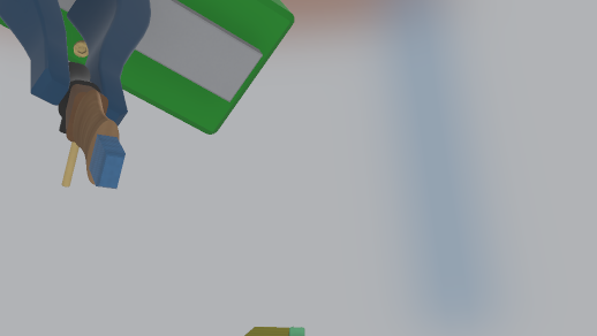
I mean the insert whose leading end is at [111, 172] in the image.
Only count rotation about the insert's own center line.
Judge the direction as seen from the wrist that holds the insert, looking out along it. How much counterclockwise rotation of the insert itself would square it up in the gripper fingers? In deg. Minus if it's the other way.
18
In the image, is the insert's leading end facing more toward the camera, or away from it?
toward
